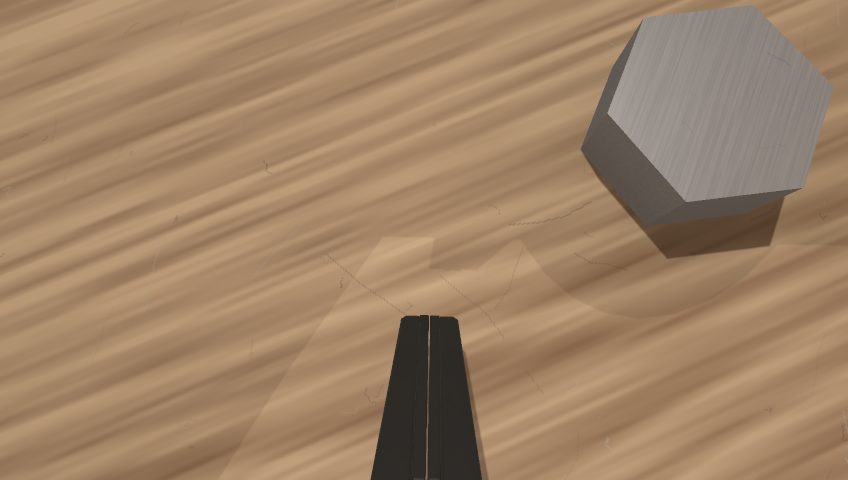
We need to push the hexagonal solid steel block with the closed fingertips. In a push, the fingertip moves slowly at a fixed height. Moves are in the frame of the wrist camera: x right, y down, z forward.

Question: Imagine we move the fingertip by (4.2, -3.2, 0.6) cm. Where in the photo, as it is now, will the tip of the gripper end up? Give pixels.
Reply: (657, 148)

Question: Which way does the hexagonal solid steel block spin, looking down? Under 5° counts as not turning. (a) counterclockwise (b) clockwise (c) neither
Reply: c
